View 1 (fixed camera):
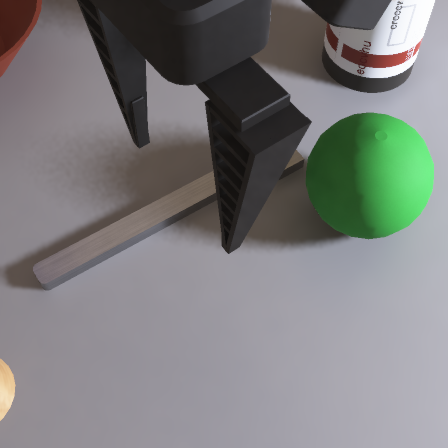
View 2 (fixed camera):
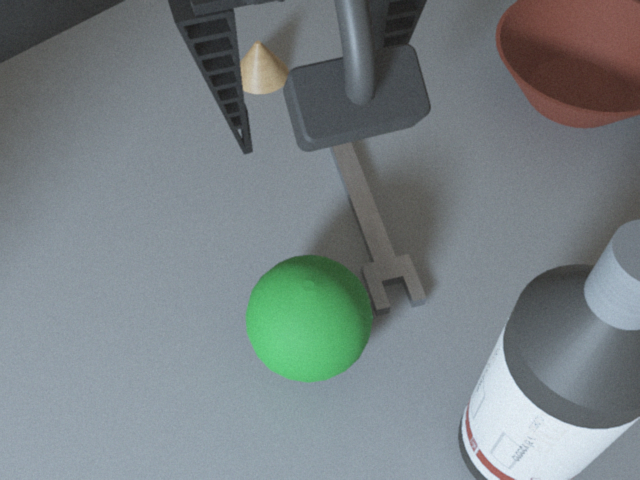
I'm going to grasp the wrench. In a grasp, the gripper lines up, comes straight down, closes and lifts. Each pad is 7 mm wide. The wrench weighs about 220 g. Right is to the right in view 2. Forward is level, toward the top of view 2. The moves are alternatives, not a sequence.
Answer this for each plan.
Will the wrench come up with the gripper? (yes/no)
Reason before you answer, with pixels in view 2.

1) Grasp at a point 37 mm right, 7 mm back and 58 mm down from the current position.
Open fingertips: (311, 212) and (412, 186)
Their height above the table: 14 mm
Way in: clear.
Between the pads: nothing. They close 5 mm short of it.
Answer: no

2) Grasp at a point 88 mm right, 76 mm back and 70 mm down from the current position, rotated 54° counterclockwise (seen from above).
Open fingertips: (430, 341) and (454, 247)
Their height above the table: 3 mm
Way in: clear.
Between the pads: nothing. They close 6 mm to the side of it.
Answer: no
